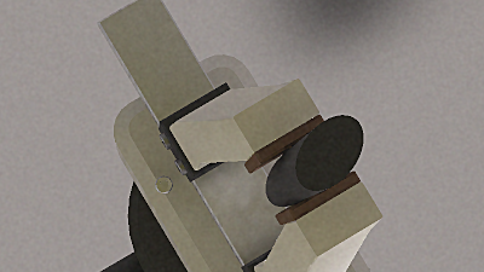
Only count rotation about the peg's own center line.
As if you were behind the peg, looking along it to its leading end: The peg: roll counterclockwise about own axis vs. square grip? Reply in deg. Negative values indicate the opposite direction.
-22
